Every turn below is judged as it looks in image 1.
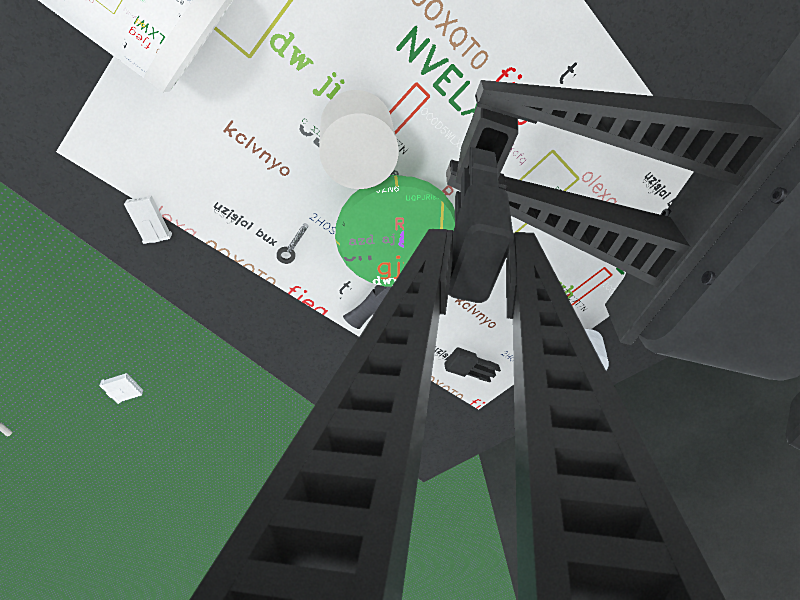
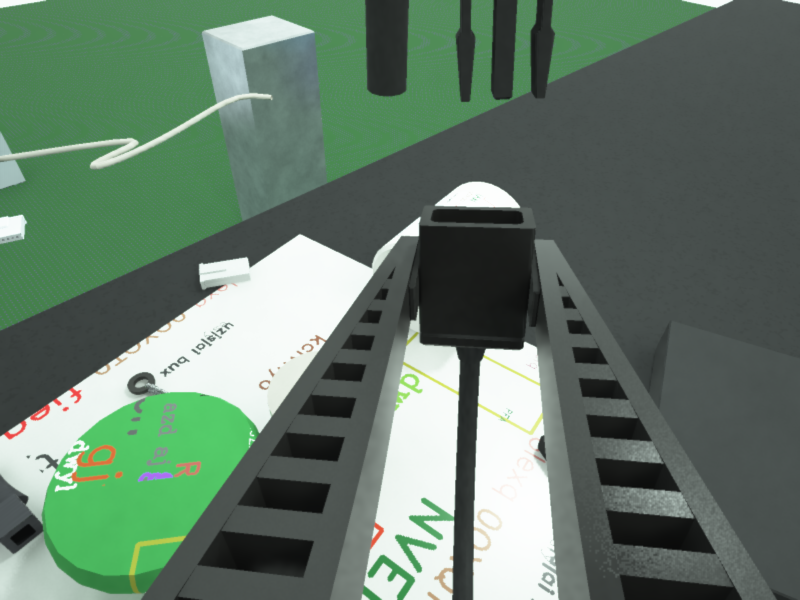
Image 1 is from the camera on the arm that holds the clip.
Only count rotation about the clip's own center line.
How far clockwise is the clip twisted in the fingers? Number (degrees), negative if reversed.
15

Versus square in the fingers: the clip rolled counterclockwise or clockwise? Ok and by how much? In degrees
Clockwise, 15°
